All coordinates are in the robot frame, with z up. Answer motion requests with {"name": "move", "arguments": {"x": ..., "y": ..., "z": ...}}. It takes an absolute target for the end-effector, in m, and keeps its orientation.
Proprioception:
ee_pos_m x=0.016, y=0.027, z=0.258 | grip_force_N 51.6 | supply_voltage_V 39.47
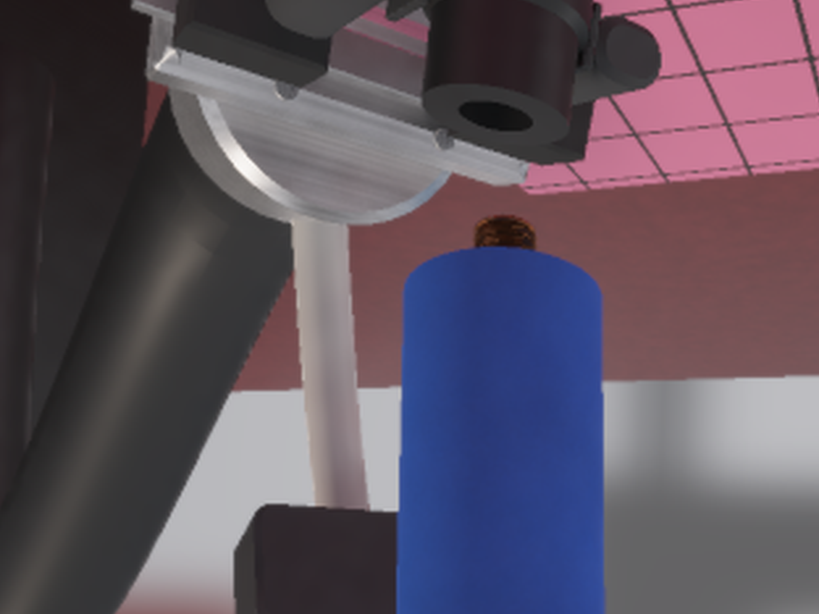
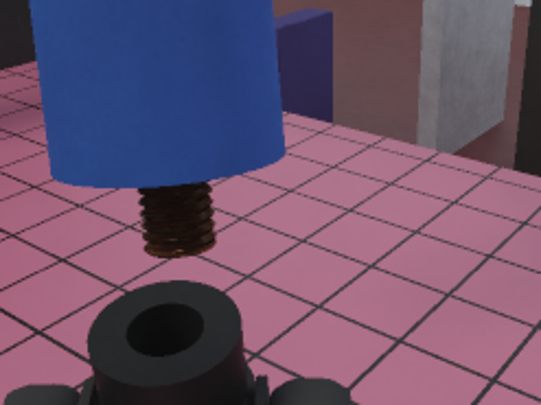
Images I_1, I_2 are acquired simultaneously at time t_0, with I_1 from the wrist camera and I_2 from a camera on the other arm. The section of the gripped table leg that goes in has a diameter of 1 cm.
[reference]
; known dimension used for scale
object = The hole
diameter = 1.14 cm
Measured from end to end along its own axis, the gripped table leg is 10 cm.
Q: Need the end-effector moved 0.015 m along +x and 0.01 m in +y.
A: {"name": "move", "arguments": {"x": 0.031, "y": 0.037, "z": 0.258}}
